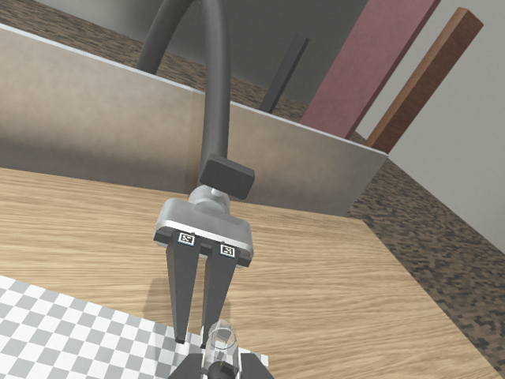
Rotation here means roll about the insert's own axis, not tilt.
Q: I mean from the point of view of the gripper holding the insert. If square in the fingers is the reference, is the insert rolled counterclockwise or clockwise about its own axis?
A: Clockwise

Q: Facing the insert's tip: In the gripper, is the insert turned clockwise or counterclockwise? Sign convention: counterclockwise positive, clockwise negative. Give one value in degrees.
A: 25

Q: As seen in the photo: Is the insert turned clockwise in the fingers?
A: Yes

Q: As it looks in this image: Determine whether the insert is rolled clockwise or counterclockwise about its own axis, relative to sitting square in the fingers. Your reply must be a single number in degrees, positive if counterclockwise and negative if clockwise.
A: -25
